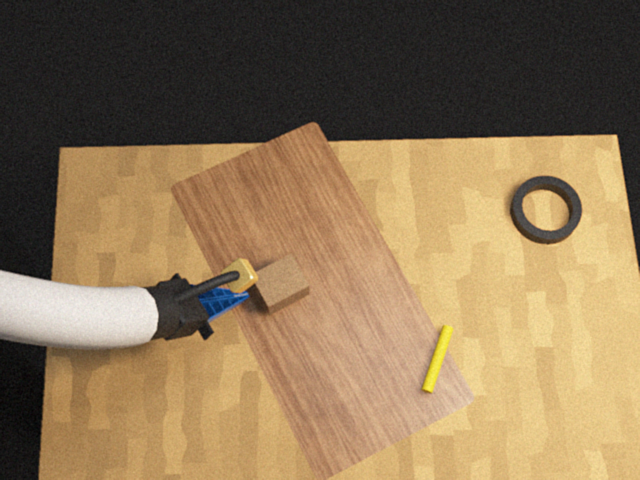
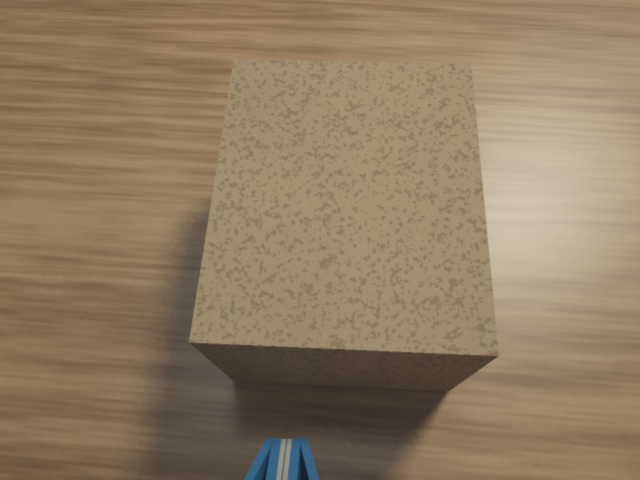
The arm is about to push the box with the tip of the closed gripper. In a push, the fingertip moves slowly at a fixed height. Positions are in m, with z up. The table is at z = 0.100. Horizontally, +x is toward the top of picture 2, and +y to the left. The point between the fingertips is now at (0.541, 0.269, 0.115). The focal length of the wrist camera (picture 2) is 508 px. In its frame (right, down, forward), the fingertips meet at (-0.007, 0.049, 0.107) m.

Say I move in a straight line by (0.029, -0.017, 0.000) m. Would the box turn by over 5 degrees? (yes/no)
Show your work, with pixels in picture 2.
The push goes from (288, 474) to (365, 337).
In picture 2, it goes mostly up.
The center of mass is at (345, 231). Projected to the push's height, it's at (344, 242).
The push's line passes right of the center of mass.
Pushing up, right of the center of mass, turns it counterclockwise.
Answer: yes
